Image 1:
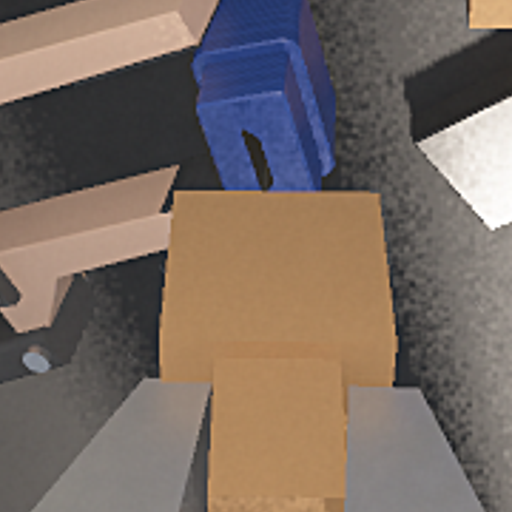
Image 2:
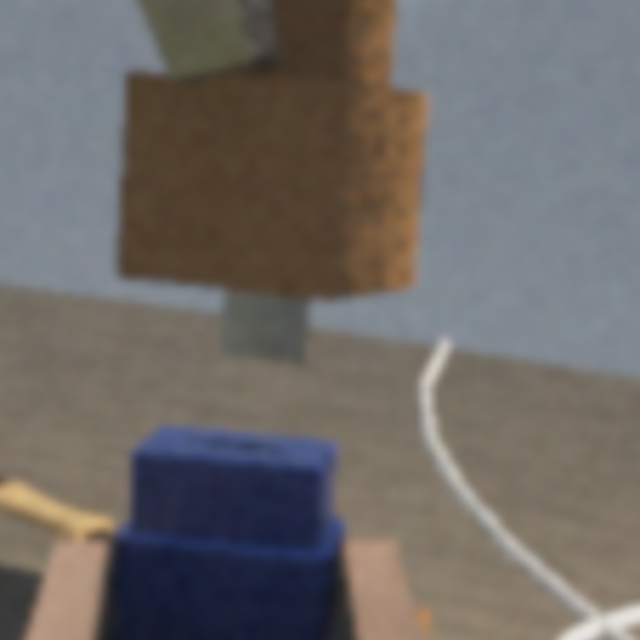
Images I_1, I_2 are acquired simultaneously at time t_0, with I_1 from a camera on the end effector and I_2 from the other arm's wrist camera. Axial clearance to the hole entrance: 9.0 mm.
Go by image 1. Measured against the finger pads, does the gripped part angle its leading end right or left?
left

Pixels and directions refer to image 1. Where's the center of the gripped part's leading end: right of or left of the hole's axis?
right

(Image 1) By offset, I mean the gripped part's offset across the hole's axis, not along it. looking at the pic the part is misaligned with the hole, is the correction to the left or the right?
to the left

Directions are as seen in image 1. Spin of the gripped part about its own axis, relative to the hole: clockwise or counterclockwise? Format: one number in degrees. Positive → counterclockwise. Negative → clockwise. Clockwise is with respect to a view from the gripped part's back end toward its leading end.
-15

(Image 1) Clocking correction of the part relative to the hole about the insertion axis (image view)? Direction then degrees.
CCW 15 deg

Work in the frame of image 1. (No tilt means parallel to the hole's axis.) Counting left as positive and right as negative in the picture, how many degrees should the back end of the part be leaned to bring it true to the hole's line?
4°

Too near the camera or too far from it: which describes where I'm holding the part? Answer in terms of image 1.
Too far from it.

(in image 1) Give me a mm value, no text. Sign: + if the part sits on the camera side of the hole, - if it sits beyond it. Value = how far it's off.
-1.5
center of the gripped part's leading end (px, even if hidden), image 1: (274, 223)
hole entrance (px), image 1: (259, 161)
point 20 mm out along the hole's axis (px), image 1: (246, 280)
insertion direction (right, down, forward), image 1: [0.08, -0.51, 0.85]
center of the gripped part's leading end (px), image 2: (264, 358)
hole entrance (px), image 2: (236, 444)
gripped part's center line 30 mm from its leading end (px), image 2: (283, 67)
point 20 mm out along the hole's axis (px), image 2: (243, 254)
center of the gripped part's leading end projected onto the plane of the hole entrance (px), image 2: (261, 442)
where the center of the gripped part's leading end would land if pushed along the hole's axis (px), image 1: (278, 173)
